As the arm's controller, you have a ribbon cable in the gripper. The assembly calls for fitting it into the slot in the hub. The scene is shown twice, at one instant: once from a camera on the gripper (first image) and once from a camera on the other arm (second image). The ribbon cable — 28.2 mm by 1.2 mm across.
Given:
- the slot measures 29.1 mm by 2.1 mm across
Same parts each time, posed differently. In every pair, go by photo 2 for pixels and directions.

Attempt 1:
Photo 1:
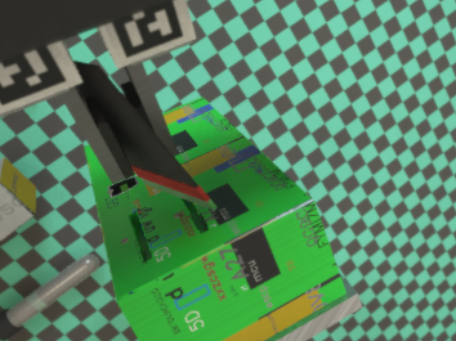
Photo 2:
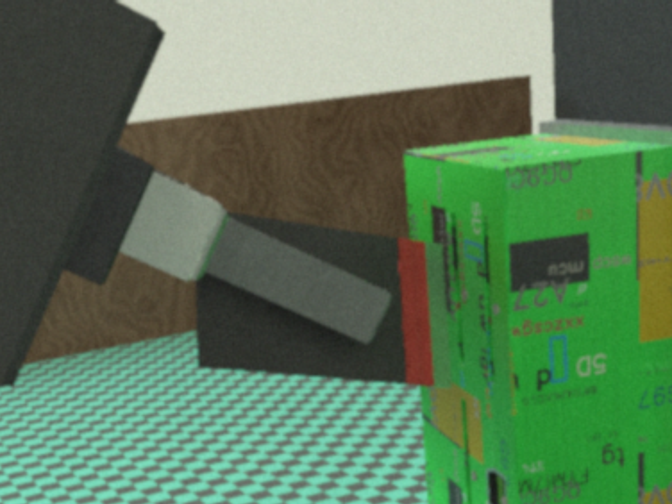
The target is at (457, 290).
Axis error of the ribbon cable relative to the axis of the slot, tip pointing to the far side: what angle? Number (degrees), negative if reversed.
16

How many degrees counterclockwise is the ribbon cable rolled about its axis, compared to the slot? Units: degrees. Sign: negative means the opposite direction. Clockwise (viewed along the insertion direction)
26

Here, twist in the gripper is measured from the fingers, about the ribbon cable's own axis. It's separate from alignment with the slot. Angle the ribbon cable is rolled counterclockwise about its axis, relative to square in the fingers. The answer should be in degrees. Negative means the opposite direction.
28

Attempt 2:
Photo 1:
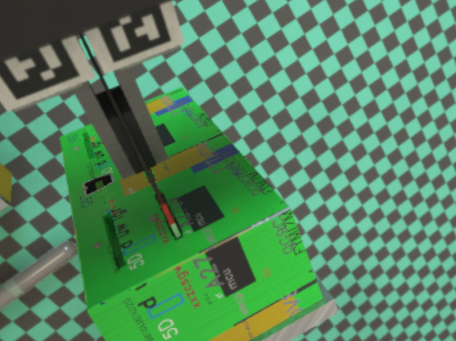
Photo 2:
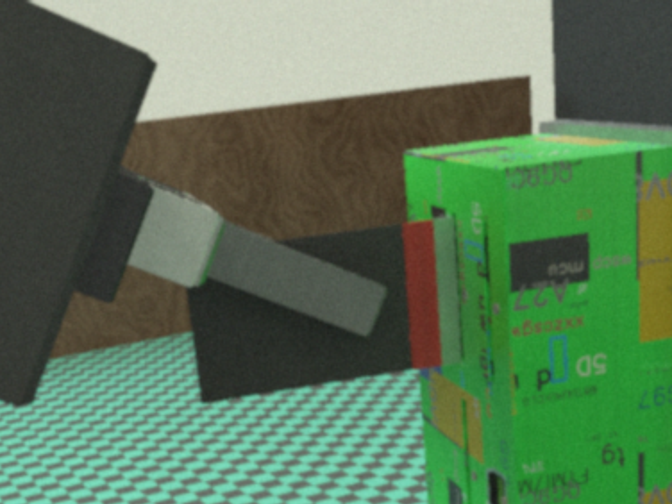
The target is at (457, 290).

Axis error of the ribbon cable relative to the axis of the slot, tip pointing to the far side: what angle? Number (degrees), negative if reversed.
0

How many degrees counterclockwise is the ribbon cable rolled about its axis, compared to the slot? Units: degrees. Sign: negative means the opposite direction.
0

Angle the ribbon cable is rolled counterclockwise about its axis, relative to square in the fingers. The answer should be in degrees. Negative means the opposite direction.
0

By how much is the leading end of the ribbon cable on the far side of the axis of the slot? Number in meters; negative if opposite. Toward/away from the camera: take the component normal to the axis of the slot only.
0.000

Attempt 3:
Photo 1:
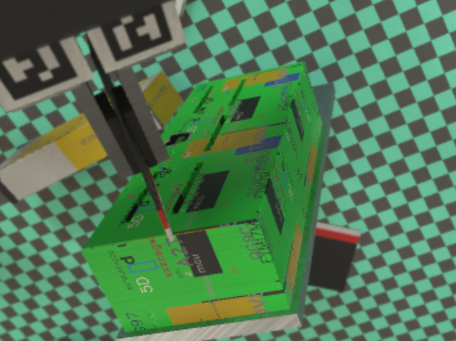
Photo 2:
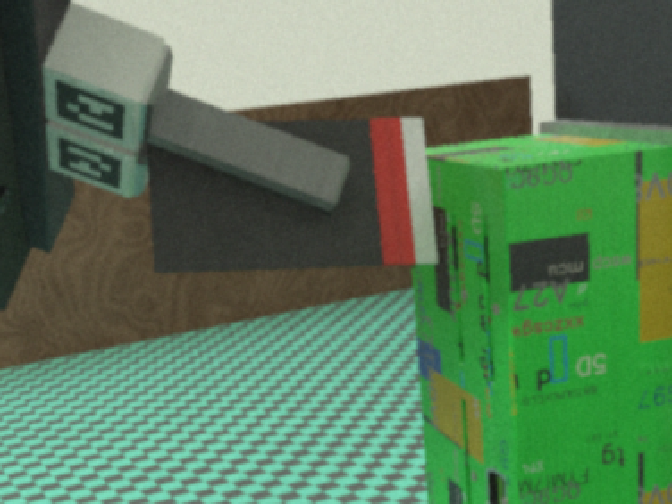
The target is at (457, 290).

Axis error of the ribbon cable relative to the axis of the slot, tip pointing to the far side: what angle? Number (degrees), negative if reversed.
-3

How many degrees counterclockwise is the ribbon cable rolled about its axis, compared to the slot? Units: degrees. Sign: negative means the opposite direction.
27

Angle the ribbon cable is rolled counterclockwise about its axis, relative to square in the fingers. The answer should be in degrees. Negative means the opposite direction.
-4

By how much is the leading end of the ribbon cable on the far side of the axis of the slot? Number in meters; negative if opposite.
-0.003

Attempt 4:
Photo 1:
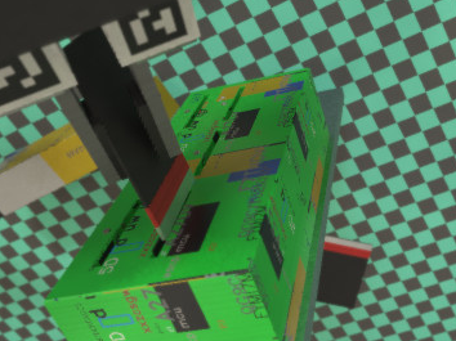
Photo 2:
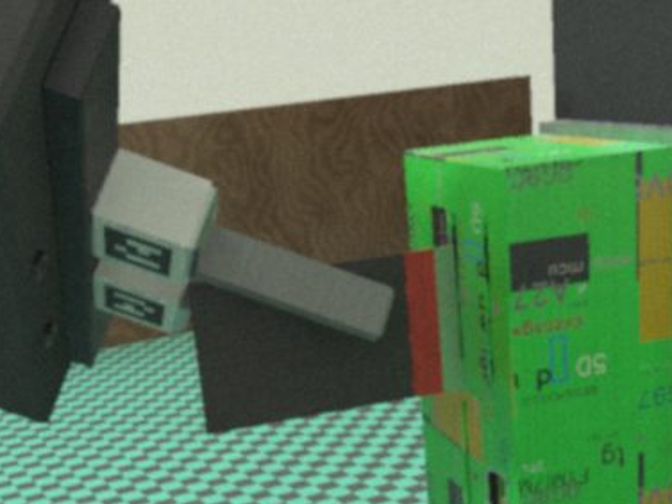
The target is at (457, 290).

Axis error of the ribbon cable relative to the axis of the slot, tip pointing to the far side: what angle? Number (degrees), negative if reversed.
3

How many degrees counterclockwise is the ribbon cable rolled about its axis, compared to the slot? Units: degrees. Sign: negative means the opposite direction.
2

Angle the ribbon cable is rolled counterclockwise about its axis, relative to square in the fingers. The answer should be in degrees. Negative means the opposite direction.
-30

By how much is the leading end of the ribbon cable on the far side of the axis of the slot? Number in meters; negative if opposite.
0.002

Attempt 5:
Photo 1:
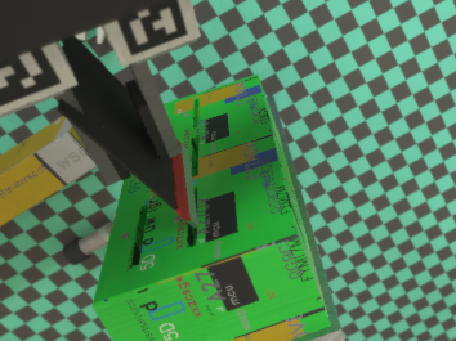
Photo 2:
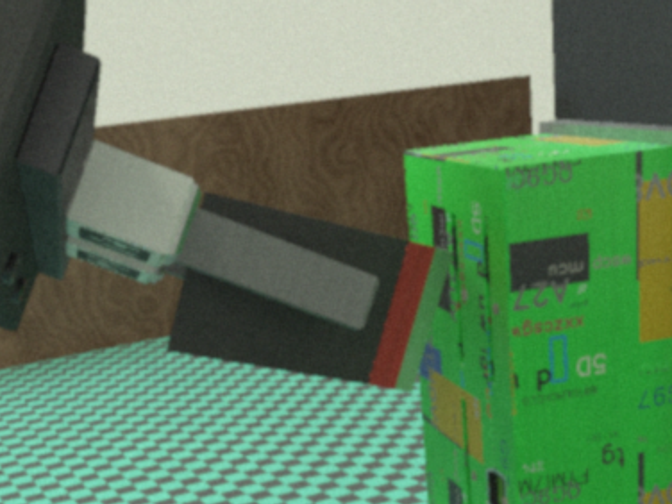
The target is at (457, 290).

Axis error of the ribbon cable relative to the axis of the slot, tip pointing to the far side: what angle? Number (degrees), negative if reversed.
17

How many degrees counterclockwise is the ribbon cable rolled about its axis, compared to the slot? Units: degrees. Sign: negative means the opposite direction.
-3

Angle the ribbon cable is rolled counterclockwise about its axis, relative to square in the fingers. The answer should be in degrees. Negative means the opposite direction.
-16

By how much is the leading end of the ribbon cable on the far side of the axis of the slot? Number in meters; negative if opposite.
0.003
